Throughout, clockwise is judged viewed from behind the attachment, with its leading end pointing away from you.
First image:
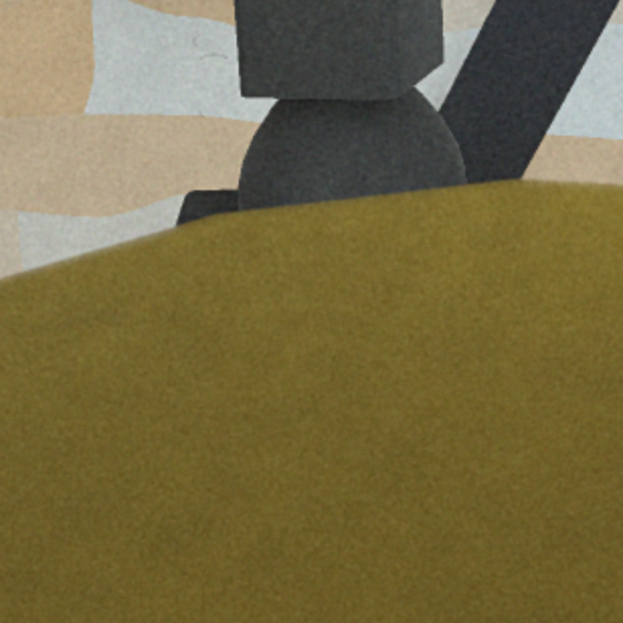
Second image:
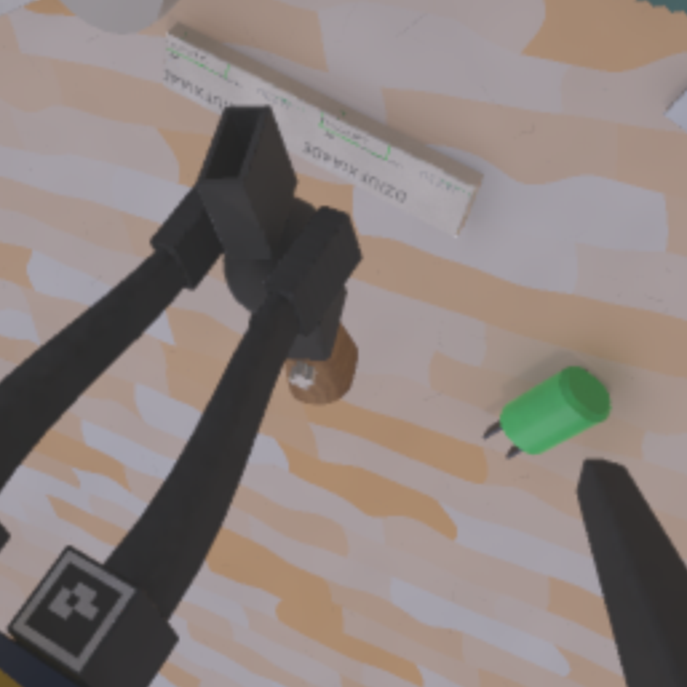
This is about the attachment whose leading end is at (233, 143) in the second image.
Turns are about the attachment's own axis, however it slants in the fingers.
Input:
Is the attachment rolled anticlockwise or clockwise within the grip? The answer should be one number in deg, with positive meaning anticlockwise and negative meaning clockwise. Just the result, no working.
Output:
-20
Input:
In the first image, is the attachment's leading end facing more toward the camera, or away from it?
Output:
away
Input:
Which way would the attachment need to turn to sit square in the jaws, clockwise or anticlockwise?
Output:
anticlockwise
